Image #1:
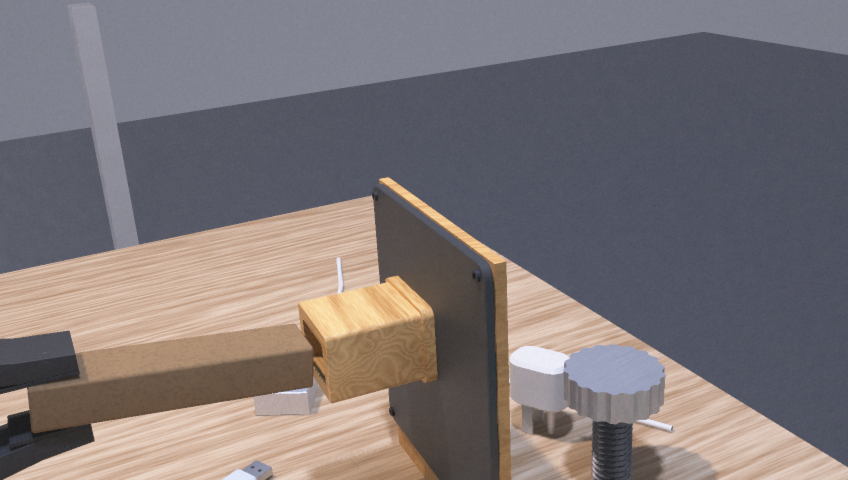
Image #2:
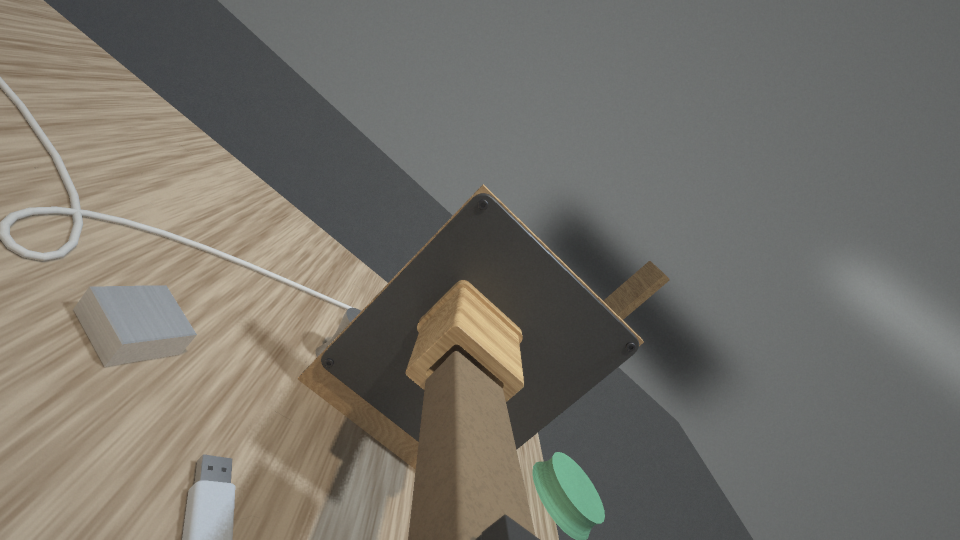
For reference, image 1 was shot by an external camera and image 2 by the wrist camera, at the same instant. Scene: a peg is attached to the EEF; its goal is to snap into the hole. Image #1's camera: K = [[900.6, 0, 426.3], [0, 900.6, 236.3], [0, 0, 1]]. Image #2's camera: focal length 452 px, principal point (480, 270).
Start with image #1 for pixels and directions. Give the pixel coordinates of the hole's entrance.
(314, 351)
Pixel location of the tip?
(304, 354)
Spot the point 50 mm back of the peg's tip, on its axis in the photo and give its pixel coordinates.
(189, 371)
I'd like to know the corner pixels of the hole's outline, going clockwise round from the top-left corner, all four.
(302, 318), (321, 345), (326, 386), (307, 358)
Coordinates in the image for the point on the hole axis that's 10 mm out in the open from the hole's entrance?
(292, 357)
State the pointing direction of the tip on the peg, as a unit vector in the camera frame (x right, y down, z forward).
[0.91, -0.09, 0.41]
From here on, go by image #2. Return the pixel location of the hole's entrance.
(464, 379)
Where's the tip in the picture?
(464, 385)
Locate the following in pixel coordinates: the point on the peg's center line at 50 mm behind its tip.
(469, 465)
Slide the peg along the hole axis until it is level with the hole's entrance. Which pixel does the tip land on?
(465, 379)
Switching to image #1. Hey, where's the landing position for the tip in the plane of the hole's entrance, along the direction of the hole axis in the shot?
(314, 351)
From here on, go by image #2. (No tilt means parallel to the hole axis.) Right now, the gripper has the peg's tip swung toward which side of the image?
Left
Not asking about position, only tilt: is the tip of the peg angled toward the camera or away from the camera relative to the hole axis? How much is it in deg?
Away, 5°
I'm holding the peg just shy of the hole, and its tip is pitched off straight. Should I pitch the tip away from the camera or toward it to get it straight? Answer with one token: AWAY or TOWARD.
TOWARD
